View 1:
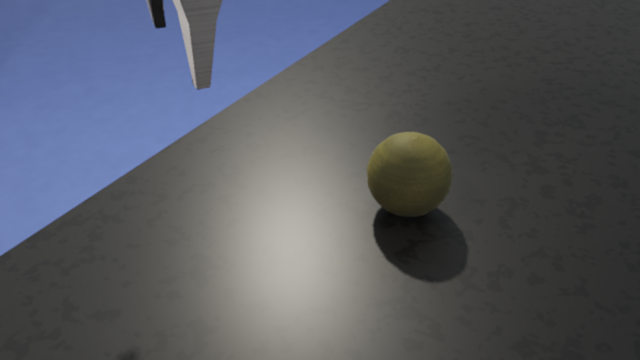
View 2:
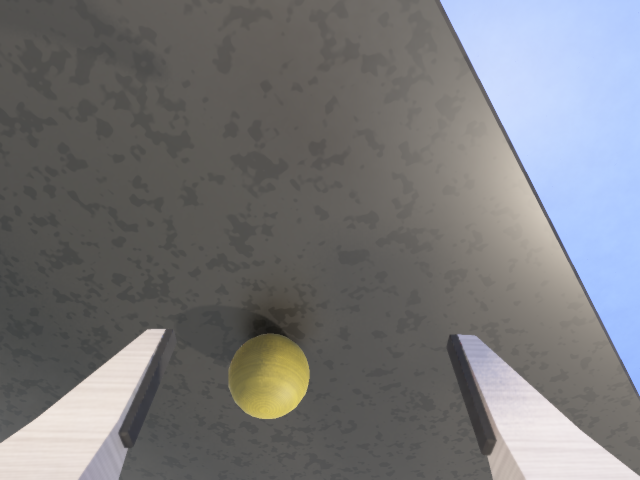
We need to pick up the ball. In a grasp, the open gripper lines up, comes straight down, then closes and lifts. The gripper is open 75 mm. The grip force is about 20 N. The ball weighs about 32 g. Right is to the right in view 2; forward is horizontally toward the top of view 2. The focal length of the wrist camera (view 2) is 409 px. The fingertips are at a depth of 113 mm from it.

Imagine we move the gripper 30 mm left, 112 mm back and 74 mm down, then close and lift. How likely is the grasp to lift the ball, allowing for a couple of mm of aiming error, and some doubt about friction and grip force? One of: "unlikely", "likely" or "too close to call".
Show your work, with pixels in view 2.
Open fingertips: (200, 382) and (330, 385)
Their height above the table: 28 mm
Way in: clear.
The fingers overlap it by 18 mm from their tips.
Width at the pads: 45 mm
Once gripped, the pads press on it about 10° from head-on.
Weight: about 32 g
Center of mass: (269, 375), 2 mm horizontally from the middle of where it's gripped
The pads can hold that.
Answer: likely

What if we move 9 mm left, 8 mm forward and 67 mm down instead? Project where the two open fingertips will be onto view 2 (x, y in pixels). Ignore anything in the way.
(202, 200) and (387, 203)

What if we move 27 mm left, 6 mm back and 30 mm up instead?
(21, 451) and (356, 457)

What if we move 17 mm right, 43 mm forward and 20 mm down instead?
(234, 160) and (522, 165)

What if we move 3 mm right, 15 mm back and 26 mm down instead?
(215, 311) and (429, 315)

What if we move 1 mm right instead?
(178, 334) and (450, 340)

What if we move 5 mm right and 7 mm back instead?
(196, 352) and (459, 357)
